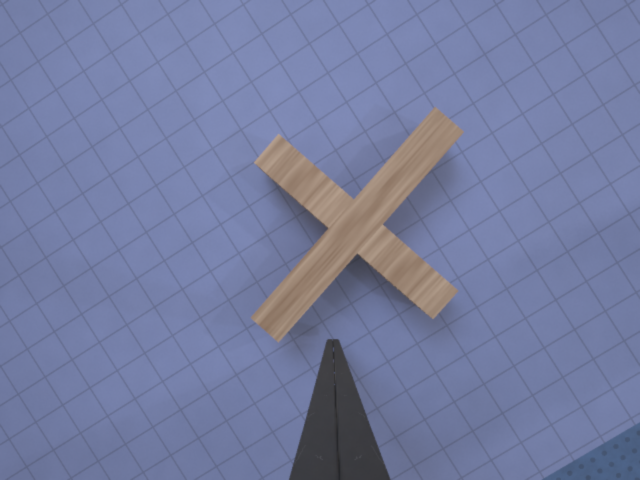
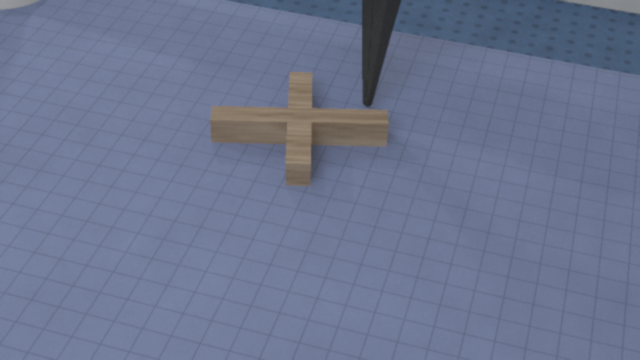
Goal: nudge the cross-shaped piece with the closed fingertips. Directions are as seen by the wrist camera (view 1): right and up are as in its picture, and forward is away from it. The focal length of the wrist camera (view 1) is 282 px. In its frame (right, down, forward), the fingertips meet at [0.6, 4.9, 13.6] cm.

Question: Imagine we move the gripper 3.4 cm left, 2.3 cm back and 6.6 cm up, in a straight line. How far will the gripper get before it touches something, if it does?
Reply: About 2.1 cm

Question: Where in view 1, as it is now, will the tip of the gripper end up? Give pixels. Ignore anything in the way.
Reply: [249, 198]
